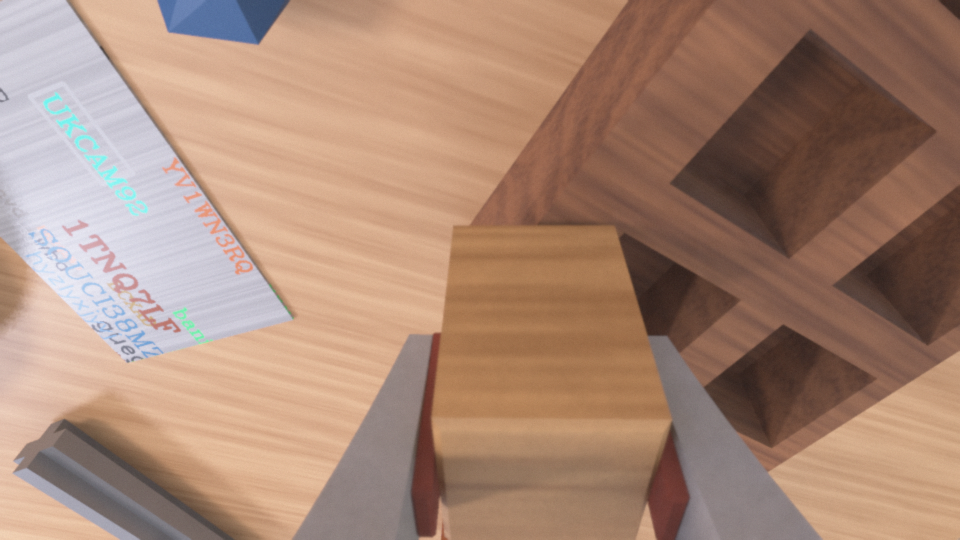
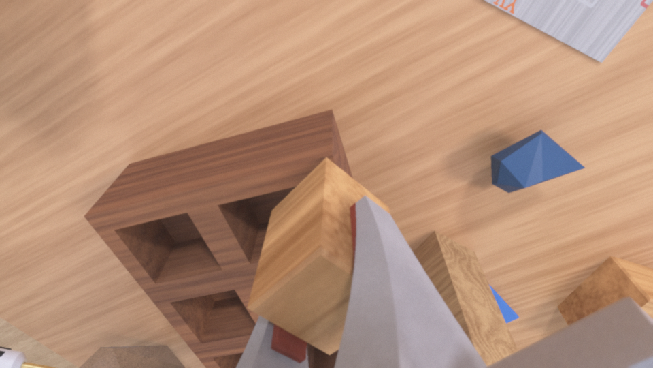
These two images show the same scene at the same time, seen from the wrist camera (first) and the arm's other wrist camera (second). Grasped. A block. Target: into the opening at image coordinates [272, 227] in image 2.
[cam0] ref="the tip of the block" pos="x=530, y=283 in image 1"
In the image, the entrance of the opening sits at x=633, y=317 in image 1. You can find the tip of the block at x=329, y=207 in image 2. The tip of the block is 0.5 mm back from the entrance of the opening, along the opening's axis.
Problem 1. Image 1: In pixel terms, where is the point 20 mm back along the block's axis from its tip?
x=536, y=370
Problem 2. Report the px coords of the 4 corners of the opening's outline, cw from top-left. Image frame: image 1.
x=624, y=232, x=741, y=300, x=641, y=385, x=532, y=333
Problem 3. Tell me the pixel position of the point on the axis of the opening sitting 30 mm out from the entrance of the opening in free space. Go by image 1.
x=674, y=459
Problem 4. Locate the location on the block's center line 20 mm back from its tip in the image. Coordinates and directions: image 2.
x=328, y=251
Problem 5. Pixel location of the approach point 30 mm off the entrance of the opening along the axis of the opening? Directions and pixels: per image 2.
x=257, y=302
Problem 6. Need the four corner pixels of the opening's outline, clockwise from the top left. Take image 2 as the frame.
x=217, y=205, x=298, y=186, x=323, y=248, x=250, y=264
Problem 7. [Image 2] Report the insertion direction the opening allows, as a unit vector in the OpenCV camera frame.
[0.01, -0.55, 0.84]
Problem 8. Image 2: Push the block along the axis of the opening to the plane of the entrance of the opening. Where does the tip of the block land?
x=329, y=206
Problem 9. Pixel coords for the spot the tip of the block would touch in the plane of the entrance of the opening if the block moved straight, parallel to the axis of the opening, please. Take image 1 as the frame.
x=530, y=282
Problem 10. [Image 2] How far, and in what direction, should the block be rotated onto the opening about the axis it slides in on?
32.2 degrees clockwise
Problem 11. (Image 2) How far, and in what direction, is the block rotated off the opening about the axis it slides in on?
32.2 degrees counterclockwise
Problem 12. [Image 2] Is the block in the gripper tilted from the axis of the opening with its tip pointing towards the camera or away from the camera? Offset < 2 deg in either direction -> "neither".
neither
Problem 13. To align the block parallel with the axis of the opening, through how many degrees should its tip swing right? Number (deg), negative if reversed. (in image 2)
-1.3
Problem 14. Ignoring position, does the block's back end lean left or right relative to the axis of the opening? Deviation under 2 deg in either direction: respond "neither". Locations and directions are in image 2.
neither
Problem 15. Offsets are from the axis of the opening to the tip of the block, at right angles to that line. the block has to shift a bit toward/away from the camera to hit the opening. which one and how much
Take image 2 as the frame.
away, 11.2 mm
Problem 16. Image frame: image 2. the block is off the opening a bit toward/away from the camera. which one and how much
toward, 11.2 mm
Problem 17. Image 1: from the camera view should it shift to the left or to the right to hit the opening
to the right
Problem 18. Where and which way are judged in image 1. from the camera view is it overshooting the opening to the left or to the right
to the left
